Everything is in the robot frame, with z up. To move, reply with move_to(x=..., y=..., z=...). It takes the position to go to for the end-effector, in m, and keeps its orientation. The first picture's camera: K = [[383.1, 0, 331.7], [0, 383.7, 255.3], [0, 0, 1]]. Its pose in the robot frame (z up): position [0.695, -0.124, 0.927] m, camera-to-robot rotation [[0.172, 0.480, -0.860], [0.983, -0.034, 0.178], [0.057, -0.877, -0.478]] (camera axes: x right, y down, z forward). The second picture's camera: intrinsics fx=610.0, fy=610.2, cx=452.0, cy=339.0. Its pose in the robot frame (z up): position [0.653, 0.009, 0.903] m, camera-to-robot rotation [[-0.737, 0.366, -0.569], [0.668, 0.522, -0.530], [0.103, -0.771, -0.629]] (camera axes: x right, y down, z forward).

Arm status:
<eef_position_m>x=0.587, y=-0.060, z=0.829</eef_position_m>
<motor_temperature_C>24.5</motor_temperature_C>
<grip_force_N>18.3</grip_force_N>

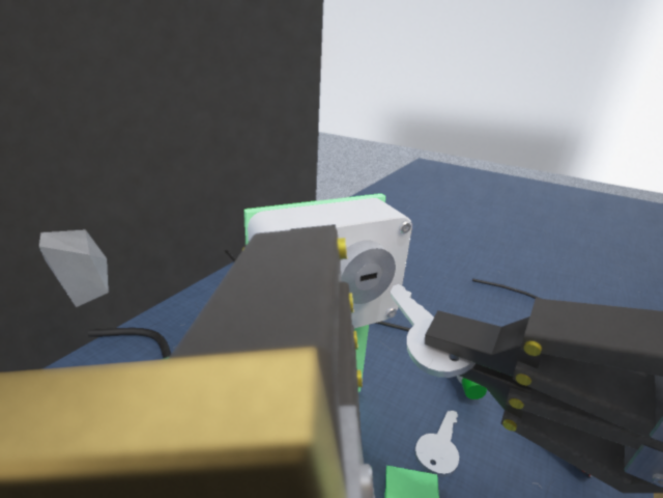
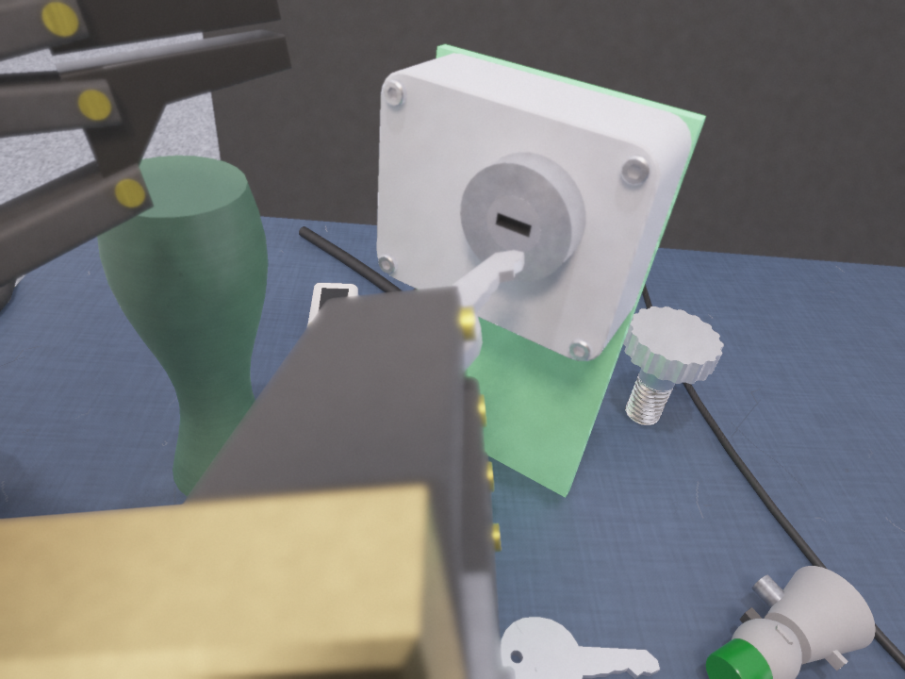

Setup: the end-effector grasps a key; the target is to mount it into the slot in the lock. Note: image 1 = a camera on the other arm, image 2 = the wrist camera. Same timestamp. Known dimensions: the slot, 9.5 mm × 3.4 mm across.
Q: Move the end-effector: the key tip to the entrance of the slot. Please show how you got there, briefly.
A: Now at x=0.587, y=-0.060, z=0.829
Move by x=-0.009, y=-0.011, z=0.000
x: 0.587 - 0.009 = 0.578
y: -0.060 - 0.011 = -0.071
z: 0.829 + 0.000 = 0.829
=> move_to(x=0.578, y=-0.071, z=0.829)
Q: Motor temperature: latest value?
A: 24.5 C
